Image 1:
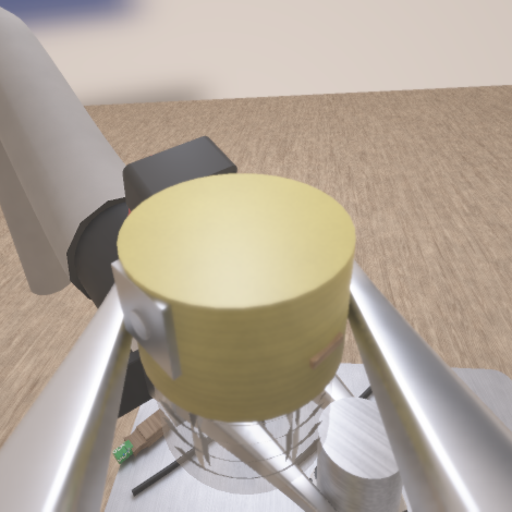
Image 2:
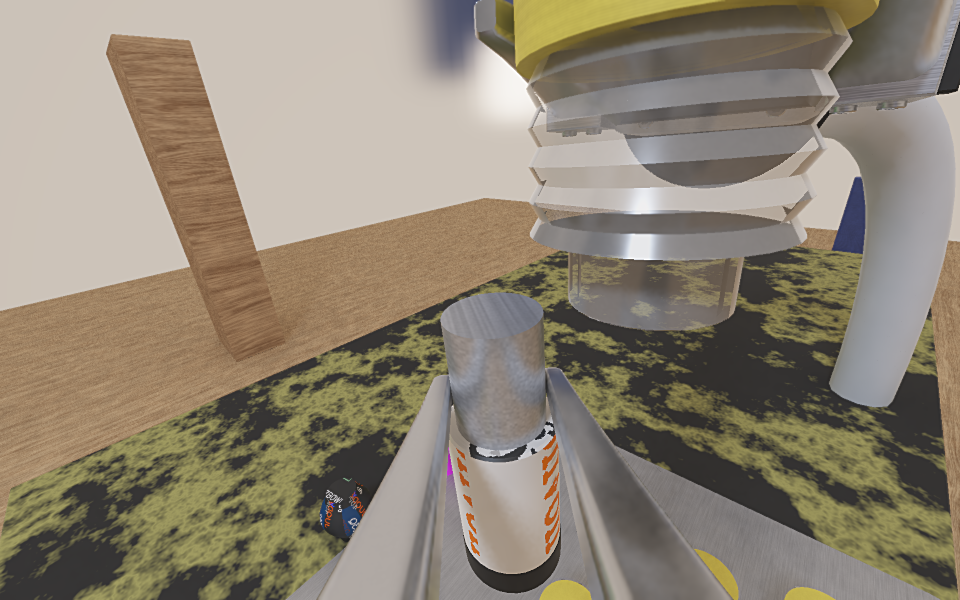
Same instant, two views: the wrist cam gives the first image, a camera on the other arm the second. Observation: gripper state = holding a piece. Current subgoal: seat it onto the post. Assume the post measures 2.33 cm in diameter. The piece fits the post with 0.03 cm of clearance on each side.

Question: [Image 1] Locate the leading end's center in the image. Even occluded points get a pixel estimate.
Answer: x=245, y=433
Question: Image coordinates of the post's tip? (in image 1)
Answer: x=361, y=434
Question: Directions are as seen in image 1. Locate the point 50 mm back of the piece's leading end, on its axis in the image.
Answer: x=237, y=285
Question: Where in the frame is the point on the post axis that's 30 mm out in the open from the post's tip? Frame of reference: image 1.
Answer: x=369, y=351
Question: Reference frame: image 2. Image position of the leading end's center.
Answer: x=645, y=299
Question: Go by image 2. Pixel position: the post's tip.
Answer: x=491, y=313
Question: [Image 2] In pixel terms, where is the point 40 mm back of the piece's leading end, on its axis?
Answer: x=667, y=42
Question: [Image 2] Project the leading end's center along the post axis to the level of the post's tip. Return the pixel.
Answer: x=642, y=334
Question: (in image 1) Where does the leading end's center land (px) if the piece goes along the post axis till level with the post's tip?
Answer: x=246, y=451
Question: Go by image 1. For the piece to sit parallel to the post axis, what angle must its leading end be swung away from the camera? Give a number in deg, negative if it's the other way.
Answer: -3
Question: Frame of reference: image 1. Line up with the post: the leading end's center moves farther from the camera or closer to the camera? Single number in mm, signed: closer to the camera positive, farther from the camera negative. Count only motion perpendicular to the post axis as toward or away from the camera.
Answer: -9.3
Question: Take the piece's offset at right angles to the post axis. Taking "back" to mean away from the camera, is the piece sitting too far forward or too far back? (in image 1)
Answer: too far forward
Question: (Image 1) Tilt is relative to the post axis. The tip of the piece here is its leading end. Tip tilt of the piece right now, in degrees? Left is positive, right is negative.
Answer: +2°
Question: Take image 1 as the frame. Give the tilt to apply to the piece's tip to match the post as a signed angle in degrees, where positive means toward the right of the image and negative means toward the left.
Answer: +2°
